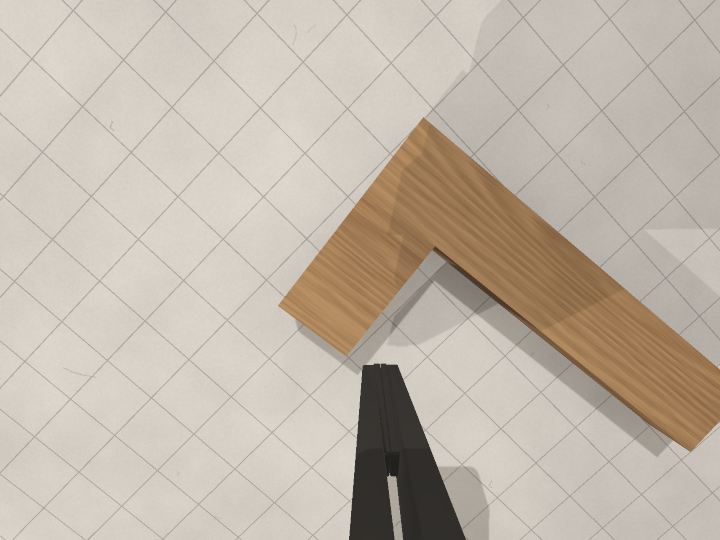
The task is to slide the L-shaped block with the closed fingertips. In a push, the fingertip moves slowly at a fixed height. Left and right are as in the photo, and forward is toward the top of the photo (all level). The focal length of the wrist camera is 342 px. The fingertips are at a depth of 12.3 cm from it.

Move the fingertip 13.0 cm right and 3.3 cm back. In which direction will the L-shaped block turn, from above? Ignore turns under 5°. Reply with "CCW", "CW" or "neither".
neither

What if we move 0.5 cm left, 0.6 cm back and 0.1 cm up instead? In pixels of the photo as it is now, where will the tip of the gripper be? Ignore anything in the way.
(364, 389)
